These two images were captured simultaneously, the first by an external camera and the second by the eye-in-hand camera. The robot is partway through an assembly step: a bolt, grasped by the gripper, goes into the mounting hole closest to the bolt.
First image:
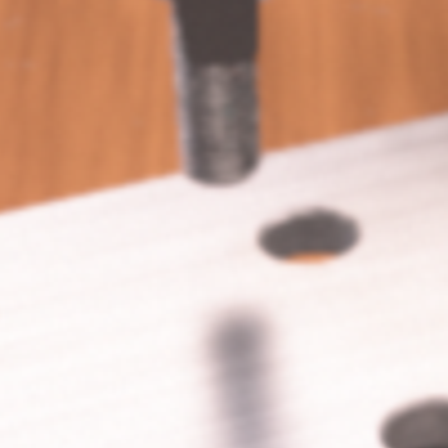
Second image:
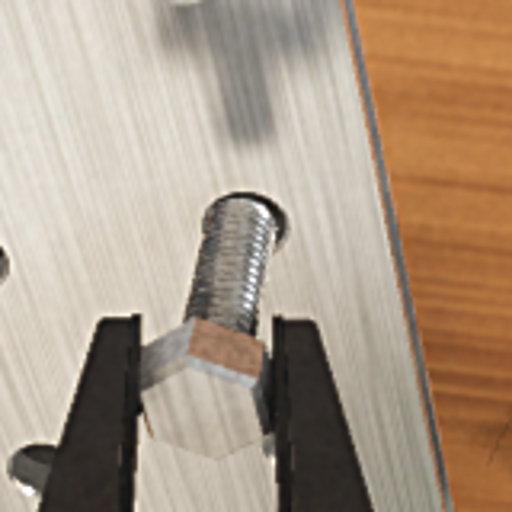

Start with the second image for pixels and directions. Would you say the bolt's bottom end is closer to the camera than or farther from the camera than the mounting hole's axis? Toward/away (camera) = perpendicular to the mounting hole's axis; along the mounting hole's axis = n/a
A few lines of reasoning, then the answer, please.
The second image: tip at (241, 224), mounting hole at (245, 227)
The first image: tip at (221, 166), mounting hole at (308, 235)
Let g be the gap along the axis, d the offset away from the second image's camera, and s the offset to the right in the second image
s ≈ -0.5 mm
In the second image it looks -0.3 mm out along the axis: 0.64 g + 0.77 d = -0.3
In the first image it looks 7.2 mm out along the axis: 0.84 g + 0.02 d + 0.54 s = 7.2
Solving: g = 9.1 mm, d = -7.9 mm
So: closer

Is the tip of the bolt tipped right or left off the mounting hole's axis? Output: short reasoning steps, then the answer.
Tip at (241, 224)
20 mm back along its center line: (214, 354)
If it were straight, that would be at (233, 352)
The difference has a component of 19.0 px left
At about 10.0 px/mm, that's 19.0 / 10.0 = 1.9 mm
Its rear end leans asin(1.9 / 20) = 5° that way, so its tip points right
So: right

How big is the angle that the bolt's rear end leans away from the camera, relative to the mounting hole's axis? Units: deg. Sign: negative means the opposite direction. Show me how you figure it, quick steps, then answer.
Tip at (241, 224)
20 mm back along its center line: (214, 354)
If it were straight, that would be at (233, 352)
The difference has a component of 4.3 px farther from the camera
At about 7.38 px/mm, that's 4.3 / 7.38 = 0.6 mm
Its rear end leans asin(0.6 / 20) = 2° that way, so its tip points closer to the camera
So: 2
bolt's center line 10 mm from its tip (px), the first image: (216, 80)
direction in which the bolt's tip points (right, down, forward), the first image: [-0.01, 0.79, 0.61]
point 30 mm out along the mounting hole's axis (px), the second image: (234, 415)
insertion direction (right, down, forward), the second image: [0.07, -0.51, 0.85]
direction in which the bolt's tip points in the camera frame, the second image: [0.17, -0.53, 0.83]
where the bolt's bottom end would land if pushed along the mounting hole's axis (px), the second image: (244, 173)
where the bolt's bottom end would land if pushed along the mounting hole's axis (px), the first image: (228, 245)
